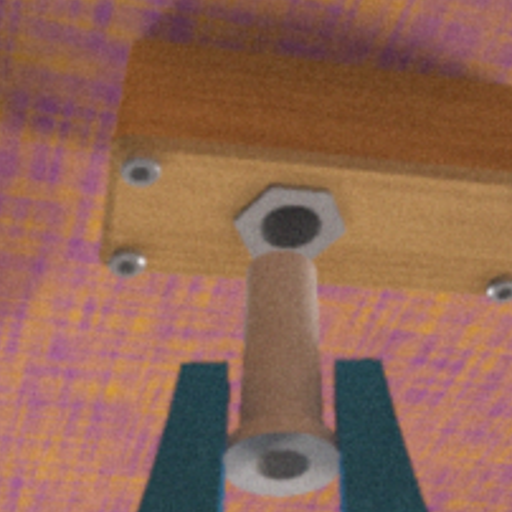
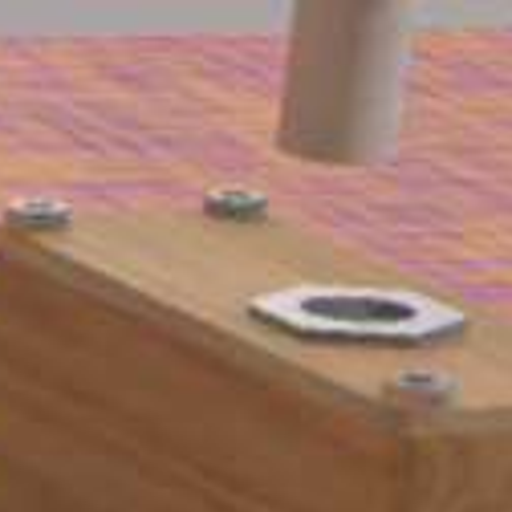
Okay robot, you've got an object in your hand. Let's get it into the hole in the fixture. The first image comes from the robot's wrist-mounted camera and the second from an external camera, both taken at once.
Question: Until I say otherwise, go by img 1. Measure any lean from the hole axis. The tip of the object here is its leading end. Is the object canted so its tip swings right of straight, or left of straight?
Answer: Right
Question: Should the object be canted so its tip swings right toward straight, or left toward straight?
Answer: Left
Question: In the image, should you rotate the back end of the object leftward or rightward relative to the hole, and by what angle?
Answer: Rightward, 4°
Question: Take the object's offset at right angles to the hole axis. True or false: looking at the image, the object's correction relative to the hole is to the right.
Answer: True
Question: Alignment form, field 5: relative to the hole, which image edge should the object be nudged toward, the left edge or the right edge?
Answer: Right edge
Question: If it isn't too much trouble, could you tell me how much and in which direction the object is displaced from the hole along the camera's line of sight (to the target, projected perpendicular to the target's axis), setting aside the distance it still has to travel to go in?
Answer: 8.0 mm toward the camera
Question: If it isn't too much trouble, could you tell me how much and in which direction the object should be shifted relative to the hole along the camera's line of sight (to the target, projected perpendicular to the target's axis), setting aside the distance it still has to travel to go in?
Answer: 8.0 mm away from the camera
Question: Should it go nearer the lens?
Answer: No
